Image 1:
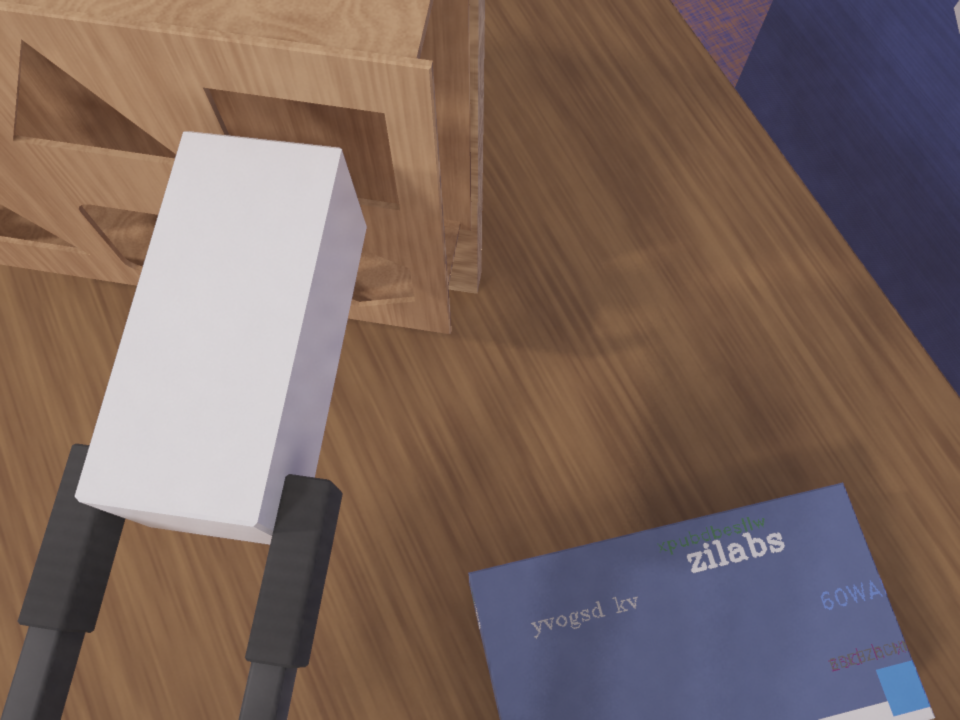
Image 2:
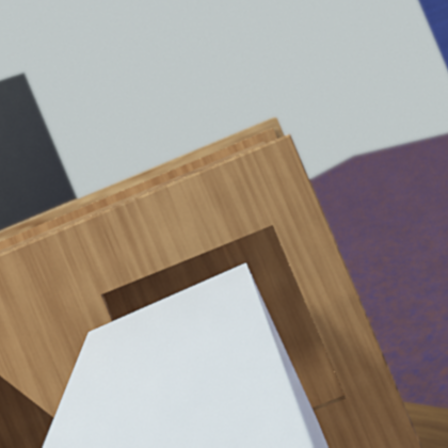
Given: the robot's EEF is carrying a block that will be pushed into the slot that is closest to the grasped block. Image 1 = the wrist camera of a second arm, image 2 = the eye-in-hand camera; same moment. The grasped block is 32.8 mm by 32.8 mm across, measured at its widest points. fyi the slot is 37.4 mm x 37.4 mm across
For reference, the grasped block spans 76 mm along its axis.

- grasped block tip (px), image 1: [282, 180]
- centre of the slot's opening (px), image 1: [310, 154]
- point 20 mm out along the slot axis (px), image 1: [288, 233]
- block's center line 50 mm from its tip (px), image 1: [229, 395]
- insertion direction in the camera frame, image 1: [0.16, -0.92, 0.35]
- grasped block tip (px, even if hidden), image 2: [202, 374]
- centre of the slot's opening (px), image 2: [222, 346]
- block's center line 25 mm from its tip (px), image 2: [206, 435]
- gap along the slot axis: 6.5 mm
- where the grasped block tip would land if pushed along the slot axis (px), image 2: [202, 362]
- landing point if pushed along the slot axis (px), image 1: [289, 155]
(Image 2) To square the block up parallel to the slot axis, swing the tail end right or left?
left
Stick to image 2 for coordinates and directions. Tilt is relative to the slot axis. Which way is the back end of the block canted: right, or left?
It's canted right.
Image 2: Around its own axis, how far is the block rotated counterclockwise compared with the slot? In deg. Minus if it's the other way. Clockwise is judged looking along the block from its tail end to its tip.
1.5
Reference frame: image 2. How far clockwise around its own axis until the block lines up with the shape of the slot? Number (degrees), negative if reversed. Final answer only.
1.5
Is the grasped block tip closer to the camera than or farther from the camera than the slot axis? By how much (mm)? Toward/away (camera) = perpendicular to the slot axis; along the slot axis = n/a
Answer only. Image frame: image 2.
farther, 3.3 mm
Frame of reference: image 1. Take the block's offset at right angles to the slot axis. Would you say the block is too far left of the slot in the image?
Yes
